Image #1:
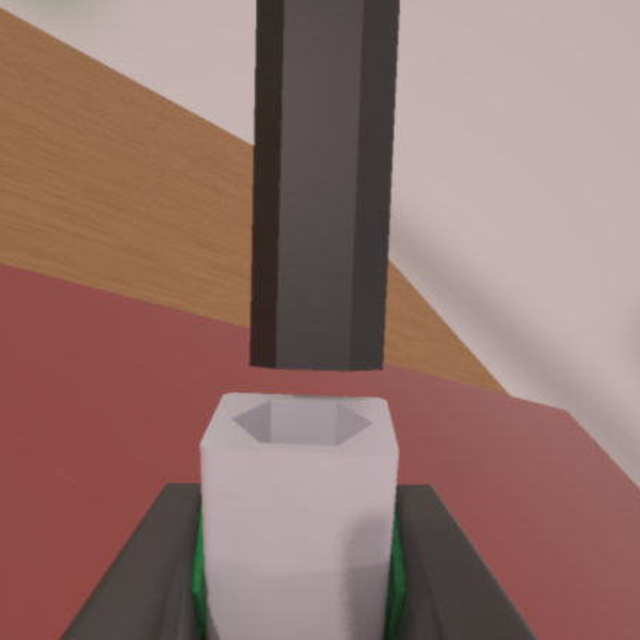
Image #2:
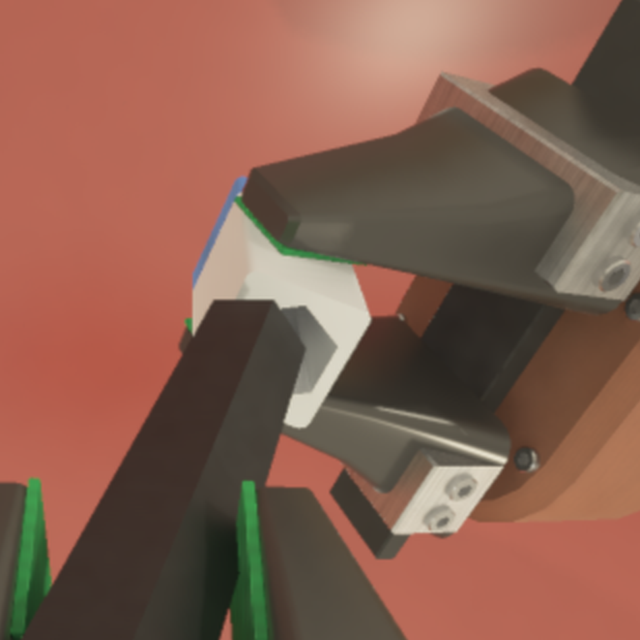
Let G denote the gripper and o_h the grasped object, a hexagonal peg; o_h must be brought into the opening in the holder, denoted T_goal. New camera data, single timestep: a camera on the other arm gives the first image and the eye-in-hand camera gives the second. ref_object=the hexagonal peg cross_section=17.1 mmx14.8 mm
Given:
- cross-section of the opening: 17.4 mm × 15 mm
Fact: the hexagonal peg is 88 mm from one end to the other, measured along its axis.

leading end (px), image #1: (315,368)
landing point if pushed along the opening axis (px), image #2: (244,331)
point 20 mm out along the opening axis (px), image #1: (305,251)
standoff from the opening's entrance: 5 mm
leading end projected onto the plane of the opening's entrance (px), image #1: (314,403)
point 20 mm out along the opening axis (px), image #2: (291,428)
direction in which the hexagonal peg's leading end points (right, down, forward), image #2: [0.29, -0.48, 0.83]
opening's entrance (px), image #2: (279,353)

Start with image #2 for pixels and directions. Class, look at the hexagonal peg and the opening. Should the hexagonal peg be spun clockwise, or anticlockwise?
anticlockwise

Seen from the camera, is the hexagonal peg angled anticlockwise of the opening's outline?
No
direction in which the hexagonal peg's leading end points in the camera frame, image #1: [-0.02, 0.99, 0.14]
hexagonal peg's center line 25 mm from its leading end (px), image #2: (210,429)
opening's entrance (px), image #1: (301,420)

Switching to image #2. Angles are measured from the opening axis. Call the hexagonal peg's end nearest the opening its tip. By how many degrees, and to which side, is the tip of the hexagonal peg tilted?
12° to the right

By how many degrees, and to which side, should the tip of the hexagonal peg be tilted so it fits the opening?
12° to the left

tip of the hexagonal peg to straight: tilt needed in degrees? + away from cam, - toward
-7°

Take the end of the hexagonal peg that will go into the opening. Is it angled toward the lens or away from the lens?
Away from the lens

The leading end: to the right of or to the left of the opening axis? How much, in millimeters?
5 mm left

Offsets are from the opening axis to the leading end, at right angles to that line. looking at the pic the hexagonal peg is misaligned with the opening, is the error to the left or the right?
to the left
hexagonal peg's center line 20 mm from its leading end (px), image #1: (320,205)

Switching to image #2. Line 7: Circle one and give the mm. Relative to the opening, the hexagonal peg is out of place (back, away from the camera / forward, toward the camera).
Forward, toward the camera, 5 mm

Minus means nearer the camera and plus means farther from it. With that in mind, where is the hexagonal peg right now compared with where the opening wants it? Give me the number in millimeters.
-5 mm
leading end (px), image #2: (245,347)
